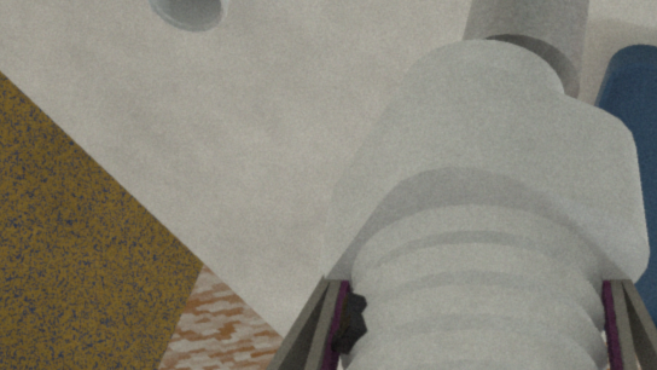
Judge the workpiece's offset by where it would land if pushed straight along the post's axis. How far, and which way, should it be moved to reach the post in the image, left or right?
5.6 mm right

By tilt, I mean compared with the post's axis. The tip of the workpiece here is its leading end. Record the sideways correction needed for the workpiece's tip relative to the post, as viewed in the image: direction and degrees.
Right, 8°

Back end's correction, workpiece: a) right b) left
b
